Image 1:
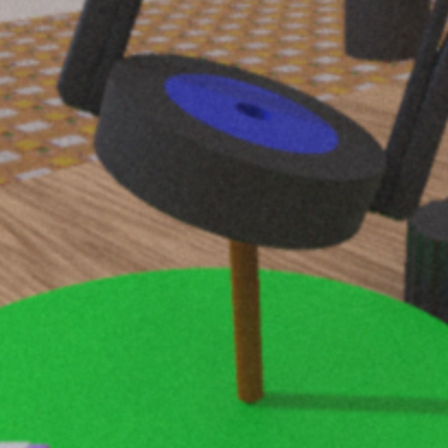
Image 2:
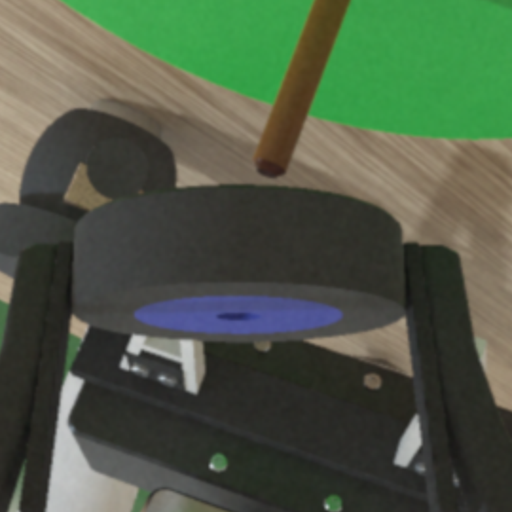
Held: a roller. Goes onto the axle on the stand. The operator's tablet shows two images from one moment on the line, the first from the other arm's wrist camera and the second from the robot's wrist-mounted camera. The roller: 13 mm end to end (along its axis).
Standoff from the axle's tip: 8.3 mm
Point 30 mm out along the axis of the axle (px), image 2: (191,369)
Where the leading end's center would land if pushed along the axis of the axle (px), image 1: (232,224)
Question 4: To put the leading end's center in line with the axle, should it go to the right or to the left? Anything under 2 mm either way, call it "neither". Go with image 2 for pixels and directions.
neither
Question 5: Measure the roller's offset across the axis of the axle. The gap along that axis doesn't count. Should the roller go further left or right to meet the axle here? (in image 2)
right
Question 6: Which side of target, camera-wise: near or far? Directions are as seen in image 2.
Far.
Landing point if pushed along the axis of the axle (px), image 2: (258,179)
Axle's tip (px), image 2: (266,173)
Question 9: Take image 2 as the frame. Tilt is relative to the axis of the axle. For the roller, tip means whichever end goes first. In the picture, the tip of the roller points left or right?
left
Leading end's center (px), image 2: (238,230)
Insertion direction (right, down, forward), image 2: [0.35, -0.91, 0.23]
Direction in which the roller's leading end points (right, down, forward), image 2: [0.00, -0.97, 0.24]
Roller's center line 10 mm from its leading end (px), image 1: (248,126)
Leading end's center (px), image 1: (230,179)
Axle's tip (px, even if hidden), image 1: (242,216)
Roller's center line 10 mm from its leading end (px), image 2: (238,298)
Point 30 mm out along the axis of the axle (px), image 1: (234,45)
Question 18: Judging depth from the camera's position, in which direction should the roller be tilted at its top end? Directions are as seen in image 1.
Away from the camera's position
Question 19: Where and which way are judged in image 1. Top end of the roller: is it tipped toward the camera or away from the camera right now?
toward
